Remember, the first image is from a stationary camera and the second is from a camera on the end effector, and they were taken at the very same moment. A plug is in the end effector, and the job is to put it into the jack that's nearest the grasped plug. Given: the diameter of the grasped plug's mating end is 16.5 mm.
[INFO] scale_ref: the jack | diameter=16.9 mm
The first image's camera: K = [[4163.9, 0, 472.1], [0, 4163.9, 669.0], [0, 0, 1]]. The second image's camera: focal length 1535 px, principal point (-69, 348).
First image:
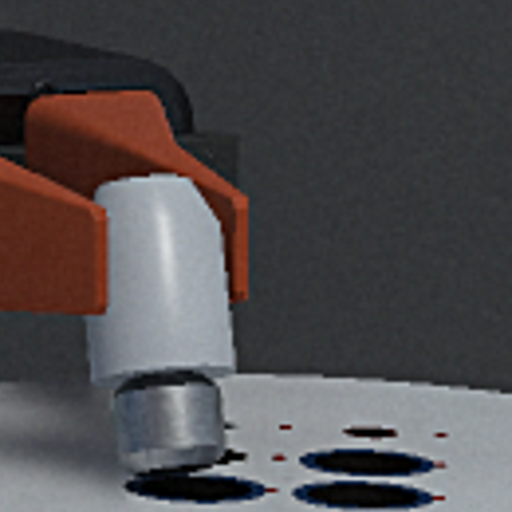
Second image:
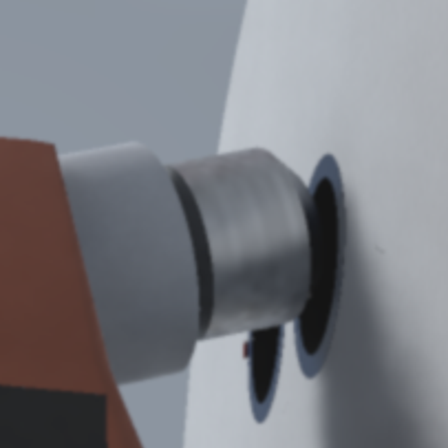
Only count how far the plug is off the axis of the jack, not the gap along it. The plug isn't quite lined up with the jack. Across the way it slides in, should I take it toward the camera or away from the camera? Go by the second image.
away
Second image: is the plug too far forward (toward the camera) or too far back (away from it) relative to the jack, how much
too far forward, 2 mm
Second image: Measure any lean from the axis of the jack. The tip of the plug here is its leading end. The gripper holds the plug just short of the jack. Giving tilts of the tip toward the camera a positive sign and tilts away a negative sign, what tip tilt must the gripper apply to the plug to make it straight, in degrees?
+14°
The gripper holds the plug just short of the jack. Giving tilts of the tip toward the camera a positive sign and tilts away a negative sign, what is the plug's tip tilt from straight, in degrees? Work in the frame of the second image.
-14°
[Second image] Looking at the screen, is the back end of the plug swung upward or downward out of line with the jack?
downward
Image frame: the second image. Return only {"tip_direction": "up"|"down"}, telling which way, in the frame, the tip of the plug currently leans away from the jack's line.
{"tip_direction": "up"}
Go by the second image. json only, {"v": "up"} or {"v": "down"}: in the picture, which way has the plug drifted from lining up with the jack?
{"v": "up"}
